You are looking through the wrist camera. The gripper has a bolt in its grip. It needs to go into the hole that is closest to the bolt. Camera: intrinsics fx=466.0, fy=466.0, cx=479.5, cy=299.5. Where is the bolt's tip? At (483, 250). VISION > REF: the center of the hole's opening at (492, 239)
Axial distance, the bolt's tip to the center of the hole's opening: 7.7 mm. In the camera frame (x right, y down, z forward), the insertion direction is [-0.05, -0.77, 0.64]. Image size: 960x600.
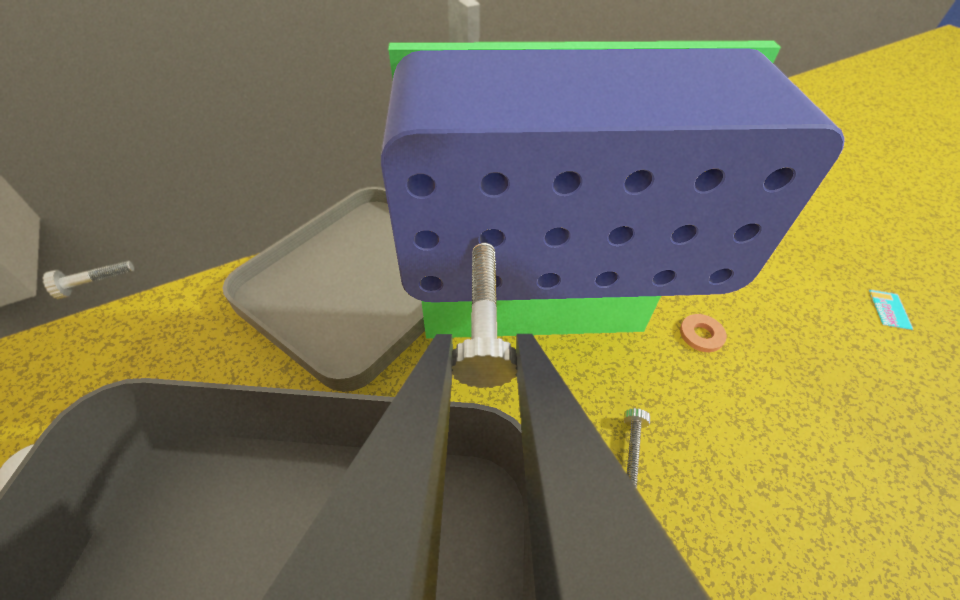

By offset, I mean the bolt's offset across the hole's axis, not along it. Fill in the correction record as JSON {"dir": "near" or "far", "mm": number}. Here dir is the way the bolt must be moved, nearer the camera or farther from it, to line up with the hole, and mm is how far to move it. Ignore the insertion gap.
{"dir": "far", "mm": 2}

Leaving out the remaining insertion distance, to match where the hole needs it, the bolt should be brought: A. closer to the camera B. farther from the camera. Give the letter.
B

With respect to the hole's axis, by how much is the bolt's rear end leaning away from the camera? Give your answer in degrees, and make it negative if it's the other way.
1

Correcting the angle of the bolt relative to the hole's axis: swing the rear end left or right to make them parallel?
Right

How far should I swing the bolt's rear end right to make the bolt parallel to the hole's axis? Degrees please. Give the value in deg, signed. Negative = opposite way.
3

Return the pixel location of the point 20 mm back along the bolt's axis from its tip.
(484, 294)

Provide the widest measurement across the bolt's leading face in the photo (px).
22 px

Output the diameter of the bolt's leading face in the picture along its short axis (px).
15 px

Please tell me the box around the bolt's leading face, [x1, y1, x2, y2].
[472, 242, 494, 258]

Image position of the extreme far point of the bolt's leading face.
(484, 258)

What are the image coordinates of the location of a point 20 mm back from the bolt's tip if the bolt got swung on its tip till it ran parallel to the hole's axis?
(487, 293)

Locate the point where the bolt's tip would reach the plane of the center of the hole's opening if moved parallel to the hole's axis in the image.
(482, 235)
